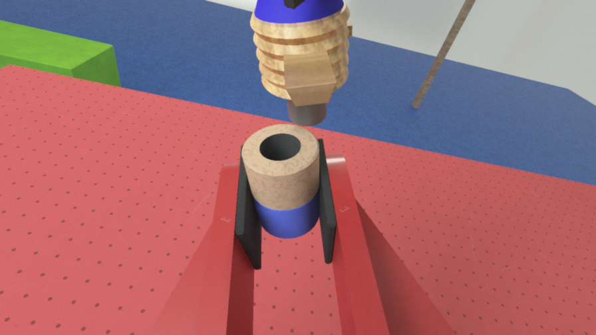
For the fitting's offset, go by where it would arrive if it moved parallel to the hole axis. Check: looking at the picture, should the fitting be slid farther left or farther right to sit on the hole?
Farther left

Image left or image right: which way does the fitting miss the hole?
Image right

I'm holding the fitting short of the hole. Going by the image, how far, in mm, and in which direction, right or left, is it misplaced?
6.8 mm, right

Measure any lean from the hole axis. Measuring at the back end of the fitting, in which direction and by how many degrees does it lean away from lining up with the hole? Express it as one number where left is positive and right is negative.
+2°

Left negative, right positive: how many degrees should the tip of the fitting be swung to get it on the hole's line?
-2°

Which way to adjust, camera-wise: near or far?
Near.

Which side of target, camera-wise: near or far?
Far.

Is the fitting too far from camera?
Yes
